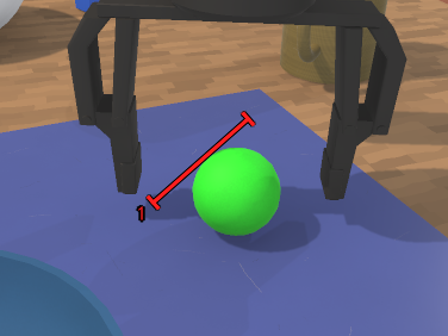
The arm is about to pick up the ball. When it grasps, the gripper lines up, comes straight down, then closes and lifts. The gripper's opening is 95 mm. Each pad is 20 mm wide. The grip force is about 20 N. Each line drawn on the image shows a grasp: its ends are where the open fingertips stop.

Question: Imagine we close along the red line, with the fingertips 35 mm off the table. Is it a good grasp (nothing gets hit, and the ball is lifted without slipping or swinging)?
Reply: No.
